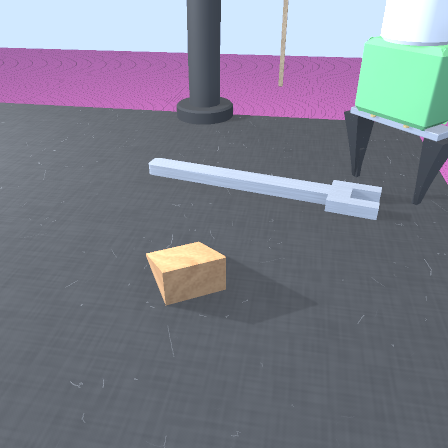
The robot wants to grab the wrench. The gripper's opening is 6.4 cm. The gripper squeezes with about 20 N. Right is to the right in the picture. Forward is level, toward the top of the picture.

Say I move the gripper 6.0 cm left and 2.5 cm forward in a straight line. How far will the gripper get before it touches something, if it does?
All the way
